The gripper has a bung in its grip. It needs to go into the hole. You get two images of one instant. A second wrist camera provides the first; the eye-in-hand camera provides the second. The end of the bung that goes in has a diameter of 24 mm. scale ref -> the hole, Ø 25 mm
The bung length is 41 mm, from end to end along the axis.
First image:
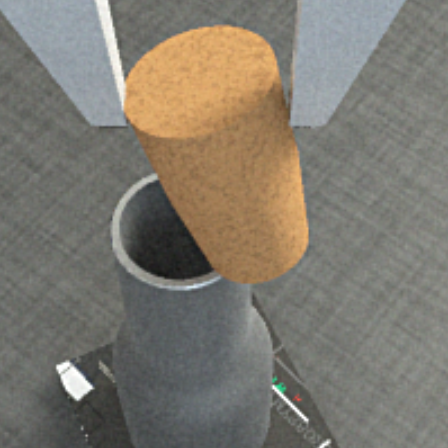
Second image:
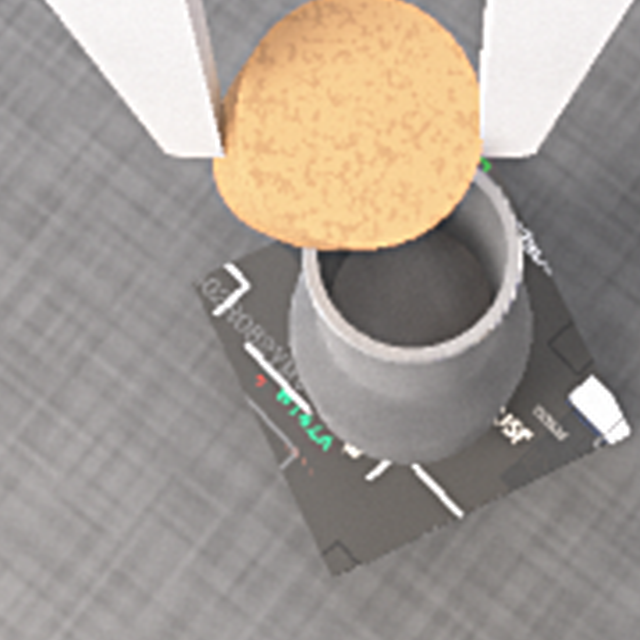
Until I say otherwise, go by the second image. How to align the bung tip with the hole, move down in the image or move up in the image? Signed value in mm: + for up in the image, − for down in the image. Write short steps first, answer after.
Bottom at (290,159), hole at (412,253)
Gap along the axis ≈ 10.1 mm
Pushed straight in, it lands at (295,178)
Its miss has a component of 74.2 px up in the image
Scale that way ≈ 7.57 px/mm
Offset = 74.2 / 7.57 = 9.8 mm
Answer: -9.8

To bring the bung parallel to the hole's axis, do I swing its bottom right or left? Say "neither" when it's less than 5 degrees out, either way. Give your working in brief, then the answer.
Bottom at (290,159)
30 mm back along its center line: (339,133)
If it were straight, that would be at (271,88)
The difference has a component of 67.6 px right
At about 9.36 px/mm, that's 67.6 / 9.36 = 7.2 mm
Its back end leans asin(7.2 / 30) = 14° that way, so its bottom points left
Answer: Right

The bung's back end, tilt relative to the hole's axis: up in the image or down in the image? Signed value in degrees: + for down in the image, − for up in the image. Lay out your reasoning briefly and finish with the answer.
Bottom at (290,159)
30 mm back along its center line: (339,133)
If it were straight, that would be at (271,88)
The difference has a component of 41.0 px down in the image
At about 9.17 px/mm, that's 41.0 / 9.17 = 4.5 mm
Its back end leans asin(4.5 / 30) = 9° that way, so its bottom points up in the image
Answer: 9

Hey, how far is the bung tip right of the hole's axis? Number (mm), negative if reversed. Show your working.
Bottom at (290,159), hole at (412,253)
Gap along the axis ≈ 10.1 mm
Pushed straight in, it lands at (295,178)
Its miss has a component of 117.1 px left
Scale that way ≈ 7.66 px/mm
Offset = 117.1 / 7.66 = 15.3 mm
Answer: -15.3
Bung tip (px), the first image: (257,241)
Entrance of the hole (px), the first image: (180,225)
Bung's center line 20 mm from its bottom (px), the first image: (231,170)
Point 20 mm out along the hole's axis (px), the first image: (175,168)
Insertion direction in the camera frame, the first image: [0.00, 0.49, 0.87]
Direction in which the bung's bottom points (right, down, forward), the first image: [0.24, 0.60, 0.76]
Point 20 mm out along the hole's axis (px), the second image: (413,220)
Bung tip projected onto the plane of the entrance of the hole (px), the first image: (256,268)
